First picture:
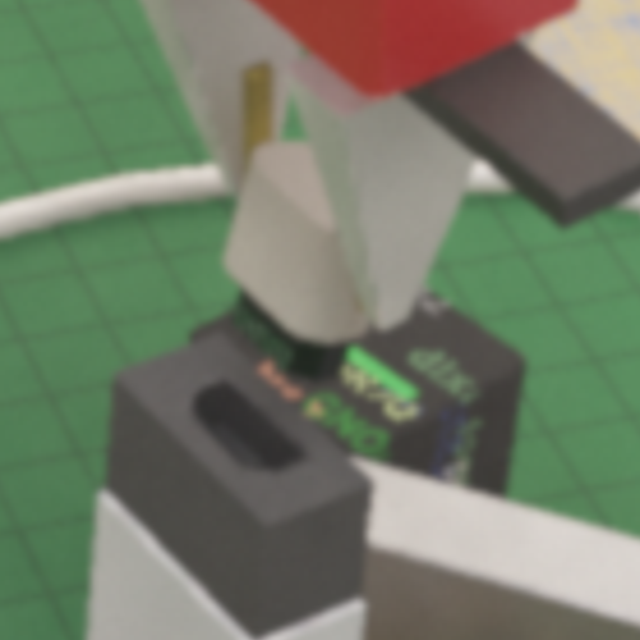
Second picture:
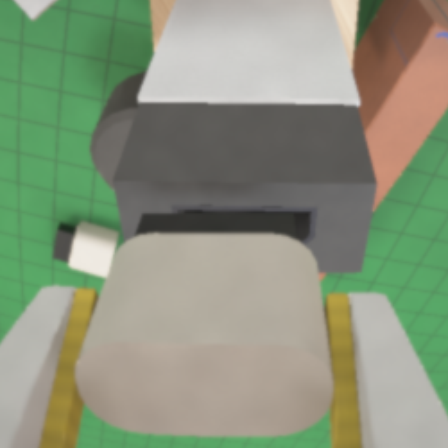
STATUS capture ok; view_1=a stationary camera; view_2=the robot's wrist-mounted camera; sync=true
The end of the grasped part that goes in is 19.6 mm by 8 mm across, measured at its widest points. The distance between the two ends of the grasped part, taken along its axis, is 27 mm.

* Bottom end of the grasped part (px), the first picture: [280, 344]
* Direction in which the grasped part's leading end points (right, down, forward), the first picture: [-0.22, 0.83, 0.51]
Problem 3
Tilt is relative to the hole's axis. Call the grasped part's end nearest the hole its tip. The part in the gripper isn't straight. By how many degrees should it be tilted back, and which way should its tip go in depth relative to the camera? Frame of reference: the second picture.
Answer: 10°, tip toward the camera
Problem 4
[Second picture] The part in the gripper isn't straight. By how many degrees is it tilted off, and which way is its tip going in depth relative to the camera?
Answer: 10°, tip away from the camera
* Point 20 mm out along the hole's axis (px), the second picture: [240, 336]
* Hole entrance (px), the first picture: [241, 426]
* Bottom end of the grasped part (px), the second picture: [218, 238]
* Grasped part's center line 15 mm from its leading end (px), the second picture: [210, 313]
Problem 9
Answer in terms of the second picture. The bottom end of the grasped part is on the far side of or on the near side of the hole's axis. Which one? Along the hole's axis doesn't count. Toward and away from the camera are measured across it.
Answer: Near side
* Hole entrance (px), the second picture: [244, 231]
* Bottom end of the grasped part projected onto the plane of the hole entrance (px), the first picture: [274, 397]
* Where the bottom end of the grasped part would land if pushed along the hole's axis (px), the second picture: [223, 191]
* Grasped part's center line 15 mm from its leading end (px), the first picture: [304, 258]
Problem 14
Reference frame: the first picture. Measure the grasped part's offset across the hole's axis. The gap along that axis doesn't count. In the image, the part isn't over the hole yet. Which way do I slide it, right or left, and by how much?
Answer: Left, 4.3 mm
